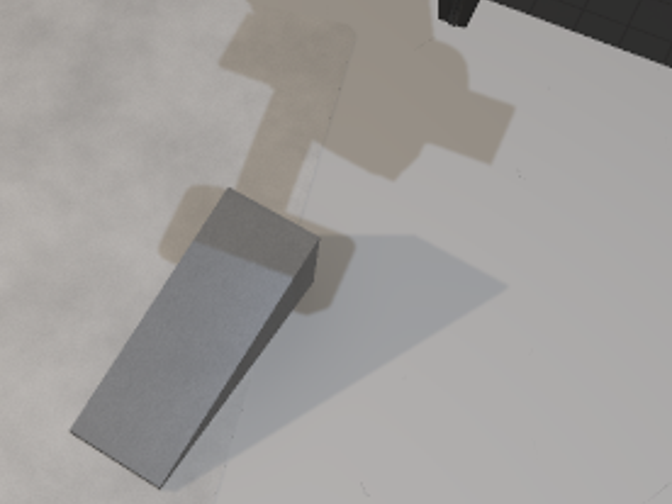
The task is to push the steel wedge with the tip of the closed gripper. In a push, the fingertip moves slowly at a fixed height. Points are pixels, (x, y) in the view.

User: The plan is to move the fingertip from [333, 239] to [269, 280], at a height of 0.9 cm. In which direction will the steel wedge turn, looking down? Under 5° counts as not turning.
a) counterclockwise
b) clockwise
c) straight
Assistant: c
